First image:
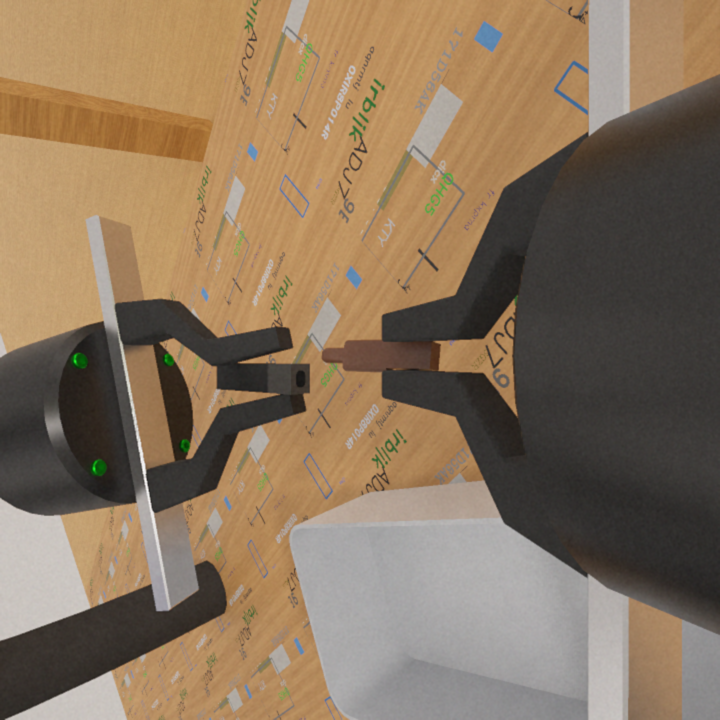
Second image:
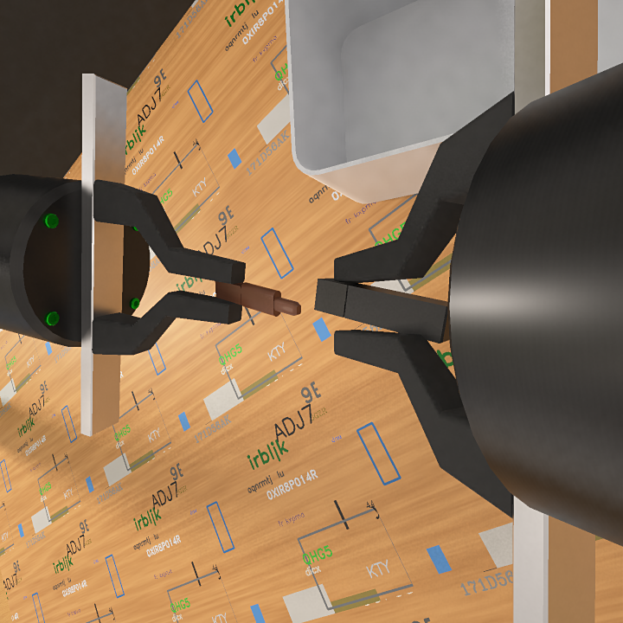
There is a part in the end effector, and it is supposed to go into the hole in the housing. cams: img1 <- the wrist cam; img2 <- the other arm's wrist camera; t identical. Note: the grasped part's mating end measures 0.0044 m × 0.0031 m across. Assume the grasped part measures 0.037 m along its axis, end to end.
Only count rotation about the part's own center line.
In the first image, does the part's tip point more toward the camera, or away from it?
away
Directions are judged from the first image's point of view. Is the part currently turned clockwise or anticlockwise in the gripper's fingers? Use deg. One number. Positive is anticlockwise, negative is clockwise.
-8.1
